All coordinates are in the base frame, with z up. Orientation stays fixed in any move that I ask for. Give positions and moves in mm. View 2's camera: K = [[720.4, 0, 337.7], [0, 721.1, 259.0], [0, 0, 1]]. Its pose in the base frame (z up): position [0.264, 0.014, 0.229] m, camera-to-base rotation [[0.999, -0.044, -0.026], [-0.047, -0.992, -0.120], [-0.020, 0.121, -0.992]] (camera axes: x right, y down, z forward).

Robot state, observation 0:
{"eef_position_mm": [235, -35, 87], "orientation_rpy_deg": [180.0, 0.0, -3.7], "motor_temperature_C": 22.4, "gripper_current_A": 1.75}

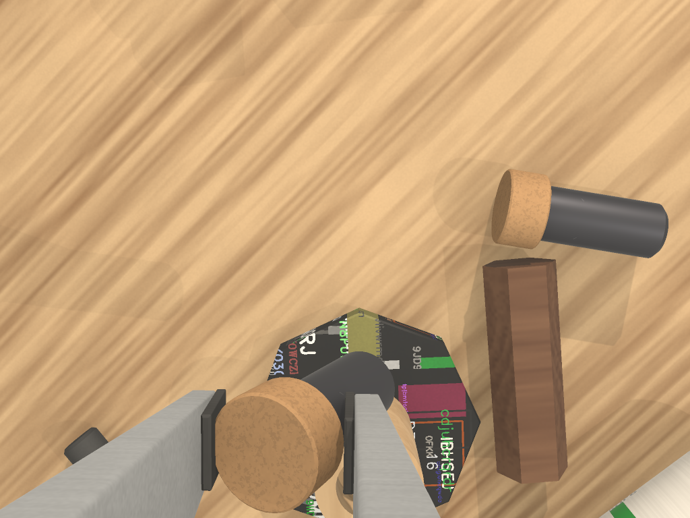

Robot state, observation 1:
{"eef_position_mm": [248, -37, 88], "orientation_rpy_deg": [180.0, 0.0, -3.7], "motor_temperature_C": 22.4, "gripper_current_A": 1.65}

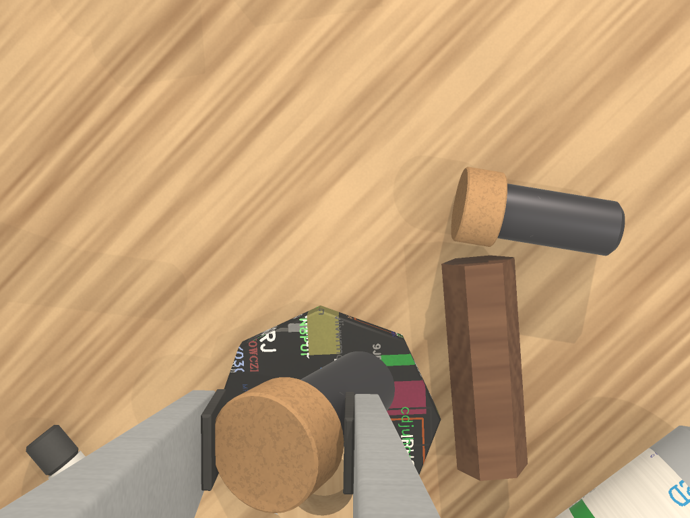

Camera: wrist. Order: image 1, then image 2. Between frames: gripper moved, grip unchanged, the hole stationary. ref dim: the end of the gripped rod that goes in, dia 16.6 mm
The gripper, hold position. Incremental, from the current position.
[0, 0, 0]
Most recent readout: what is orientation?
[180.0, 0.0, -3.7]
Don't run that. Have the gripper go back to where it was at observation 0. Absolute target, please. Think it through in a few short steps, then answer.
Now at [248, -37, 88]
Move by [-13, 2, -1]
x: 248 - 13 = 235
y: -37 + 2 = -35
z: 88 - 1 = 87
=> [235, -35, 87]
